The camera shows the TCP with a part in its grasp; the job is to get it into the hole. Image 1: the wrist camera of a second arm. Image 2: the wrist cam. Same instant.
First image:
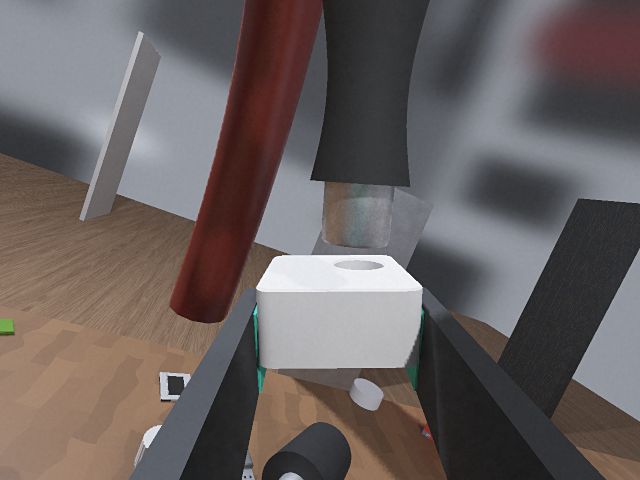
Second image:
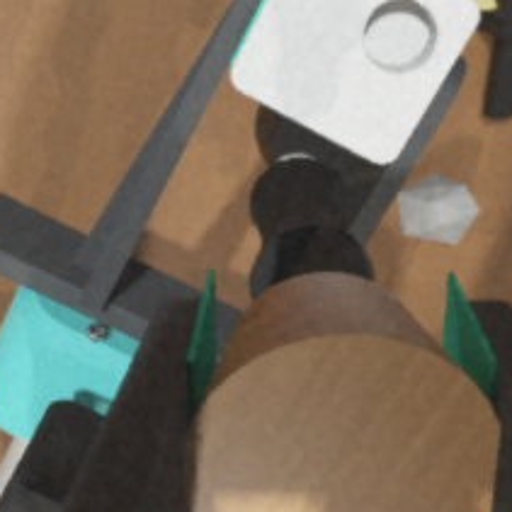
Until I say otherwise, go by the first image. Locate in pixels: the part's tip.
(354, 241)
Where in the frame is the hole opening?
(358, 263)
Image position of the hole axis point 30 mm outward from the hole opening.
(360, 149)
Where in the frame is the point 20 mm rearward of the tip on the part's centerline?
(364, 122)
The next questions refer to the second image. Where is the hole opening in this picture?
(401, 35)
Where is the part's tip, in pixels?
(296, 184)
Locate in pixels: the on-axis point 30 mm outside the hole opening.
(427, 59)
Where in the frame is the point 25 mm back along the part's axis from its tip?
(305, 241)
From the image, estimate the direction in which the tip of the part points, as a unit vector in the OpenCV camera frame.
[-0.04, -0.35, 0.94]
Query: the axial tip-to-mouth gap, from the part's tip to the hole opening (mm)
11
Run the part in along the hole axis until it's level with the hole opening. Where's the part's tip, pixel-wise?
(296, 167)
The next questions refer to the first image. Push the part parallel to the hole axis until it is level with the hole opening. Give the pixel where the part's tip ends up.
(353, 302)
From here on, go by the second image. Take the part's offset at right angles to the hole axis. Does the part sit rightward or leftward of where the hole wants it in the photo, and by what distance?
Leftward, 19 mm
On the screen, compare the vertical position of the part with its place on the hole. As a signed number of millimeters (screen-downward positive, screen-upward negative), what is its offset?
+25 mm
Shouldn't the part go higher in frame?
Yes
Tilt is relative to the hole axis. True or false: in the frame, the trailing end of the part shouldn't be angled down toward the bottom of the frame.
True
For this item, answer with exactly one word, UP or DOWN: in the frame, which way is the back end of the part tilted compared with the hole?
DOWN
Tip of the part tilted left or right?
Left
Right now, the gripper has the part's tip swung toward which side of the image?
Left
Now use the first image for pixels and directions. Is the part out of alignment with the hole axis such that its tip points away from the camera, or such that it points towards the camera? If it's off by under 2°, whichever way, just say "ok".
ok
